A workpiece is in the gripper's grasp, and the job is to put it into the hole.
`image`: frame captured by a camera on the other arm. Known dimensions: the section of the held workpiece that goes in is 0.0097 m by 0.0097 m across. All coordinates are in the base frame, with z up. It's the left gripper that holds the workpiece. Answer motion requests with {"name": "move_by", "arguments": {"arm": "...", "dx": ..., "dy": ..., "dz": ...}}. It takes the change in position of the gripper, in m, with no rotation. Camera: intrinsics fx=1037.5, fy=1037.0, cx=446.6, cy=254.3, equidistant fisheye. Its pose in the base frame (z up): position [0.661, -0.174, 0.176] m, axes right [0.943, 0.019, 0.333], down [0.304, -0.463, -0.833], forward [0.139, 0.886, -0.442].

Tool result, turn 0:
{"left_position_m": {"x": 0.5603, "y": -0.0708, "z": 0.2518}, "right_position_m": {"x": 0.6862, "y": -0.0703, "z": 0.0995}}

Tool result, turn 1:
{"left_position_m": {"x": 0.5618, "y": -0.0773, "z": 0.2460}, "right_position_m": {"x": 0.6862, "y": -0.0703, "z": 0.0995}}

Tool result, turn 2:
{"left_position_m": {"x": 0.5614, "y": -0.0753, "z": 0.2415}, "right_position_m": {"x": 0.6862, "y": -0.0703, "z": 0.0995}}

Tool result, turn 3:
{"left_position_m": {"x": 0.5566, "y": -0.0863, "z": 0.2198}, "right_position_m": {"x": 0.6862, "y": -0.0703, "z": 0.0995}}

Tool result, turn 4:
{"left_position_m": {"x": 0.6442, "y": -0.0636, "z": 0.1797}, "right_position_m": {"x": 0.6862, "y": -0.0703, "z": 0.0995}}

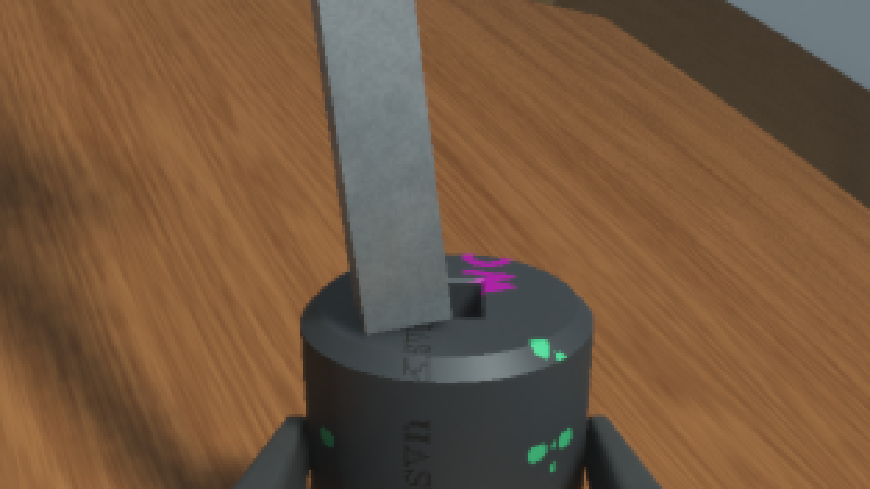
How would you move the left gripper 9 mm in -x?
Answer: {"name": "move_by", "arguments": {"arm": "left", "dx": -0.0090, "dy": 0.0000, "dz": 0.0000}}
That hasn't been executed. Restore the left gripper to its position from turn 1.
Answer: {"name": "move_by", "arguments": {"arm": "left", "dx": -0.0824, "dy": -0.0137, "dz": 0.0663}}
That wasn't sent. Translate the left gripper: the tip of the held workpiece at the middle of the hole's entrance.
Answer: {"name": "move_by", "arguments": {"arm": "left", "dx": 0.0040, "dy": 0.0058, "dz": -0.0002}}
